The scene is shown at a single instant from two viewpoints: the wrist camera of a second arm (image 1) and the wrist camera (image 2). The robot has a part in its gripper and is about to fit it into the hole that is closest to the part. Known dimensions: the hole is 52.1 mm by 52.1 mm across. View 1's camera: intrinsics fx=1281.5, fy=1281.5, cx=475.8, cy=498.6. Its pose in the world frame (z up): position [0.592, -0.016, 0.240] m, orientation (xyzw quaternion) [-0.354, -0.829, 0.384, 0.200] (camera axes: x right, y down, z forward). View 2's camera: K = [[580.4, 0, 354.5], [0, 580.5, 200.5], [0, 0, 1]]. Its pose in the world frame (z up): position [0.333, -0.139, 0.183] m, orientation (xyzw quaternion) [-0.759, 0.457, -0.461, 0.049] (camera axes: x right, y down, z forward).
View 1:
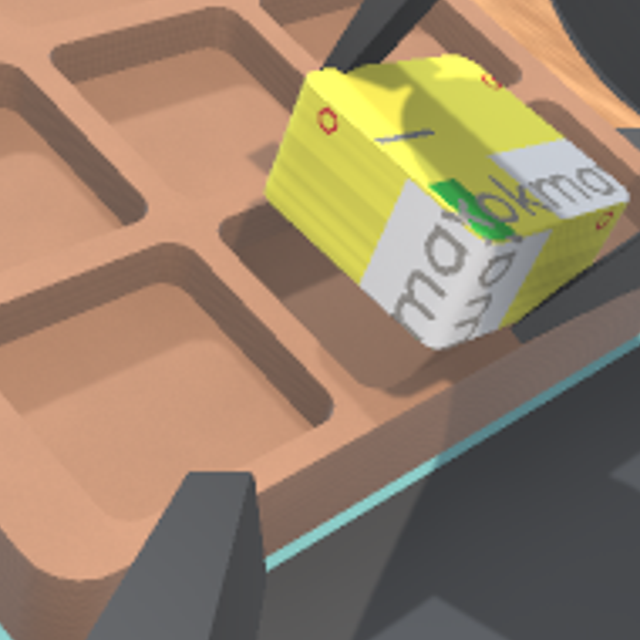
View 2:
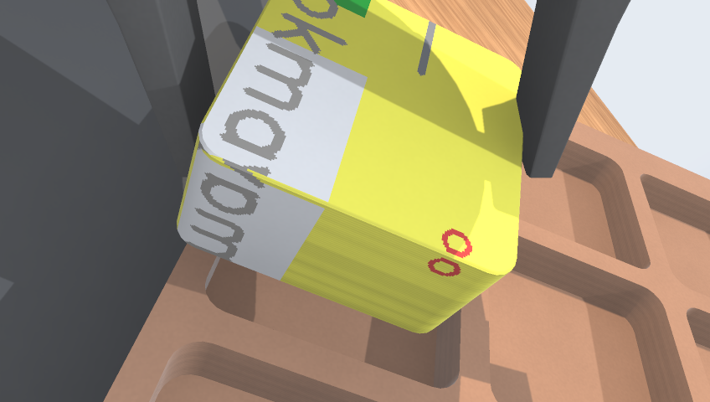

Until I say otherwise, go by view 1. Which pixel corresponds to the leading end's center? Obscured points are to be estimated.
[423, 246]
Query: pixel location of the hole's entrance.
[379, 267]
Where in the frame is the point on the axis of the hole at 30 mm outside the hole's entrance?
[419, 158]
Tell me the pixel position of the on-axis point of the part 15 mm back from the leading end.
[453, 185]
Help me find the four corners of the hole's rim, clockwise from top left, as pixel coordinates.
[206, 225], [386, 156], [541, 306], [371, 397]
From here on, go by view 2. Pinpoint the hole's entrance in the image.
[353, 249]
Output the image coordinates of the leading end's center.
[339, 183]
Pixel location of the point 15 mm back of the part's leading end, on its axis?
[367, 138]
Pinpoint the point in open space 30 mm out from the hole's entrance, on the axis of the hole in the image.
[411, 149]
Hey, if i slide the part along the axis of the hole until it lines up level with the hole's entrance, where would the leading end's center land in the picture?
[316, 230]
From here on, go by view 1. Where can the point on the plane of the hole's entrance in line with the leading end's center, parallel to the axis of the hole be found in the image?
[403, 296]
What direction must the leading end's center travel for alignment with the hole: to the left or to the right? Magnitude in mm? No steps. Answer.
7 mm left
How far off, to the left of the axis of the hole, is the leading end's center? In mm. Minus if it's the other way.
-7
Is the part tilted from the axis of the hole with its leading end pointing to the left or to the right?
Left
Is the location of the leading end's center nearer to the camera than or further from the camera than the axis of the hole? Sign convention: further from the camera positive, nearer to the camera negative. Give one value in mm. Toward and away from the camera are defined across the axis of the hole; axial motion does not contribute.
-6
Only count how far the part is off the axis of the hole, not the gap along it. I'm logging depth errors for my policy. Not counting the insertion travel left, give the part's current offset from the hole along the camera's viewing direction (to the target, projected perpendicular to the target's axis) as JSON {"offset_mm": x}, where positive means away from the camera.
{"offset_mm": -6}
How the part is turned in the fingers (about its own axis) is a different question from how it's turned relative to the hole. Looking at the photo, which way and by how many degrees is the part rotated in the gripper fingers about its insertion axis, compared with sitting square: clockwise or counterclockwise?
clockwise, 13°
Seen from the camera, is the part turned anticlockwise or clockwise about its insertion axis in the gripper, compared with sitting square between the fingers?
Clockwise
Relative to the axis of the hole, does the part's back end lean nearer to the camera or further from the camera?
Further
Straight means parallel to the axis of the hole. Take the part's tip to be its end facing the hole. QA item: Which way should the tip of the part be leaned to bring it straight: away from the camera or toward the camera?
The tip should be leaned 10° away from the camera.
